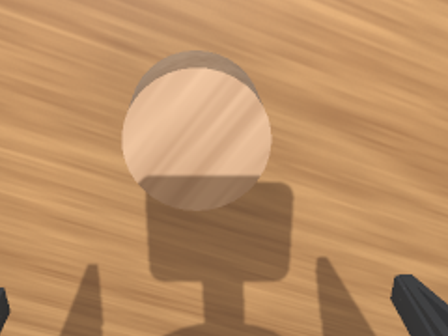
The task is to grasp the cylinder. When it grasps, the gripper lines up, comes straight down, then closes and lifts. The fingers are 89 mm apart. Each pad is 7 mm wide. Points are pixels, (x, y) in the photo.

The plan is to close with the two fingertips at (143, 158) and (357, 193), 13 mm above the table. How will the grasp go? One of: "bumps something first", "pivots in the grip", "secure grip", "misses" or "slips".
bumps something first
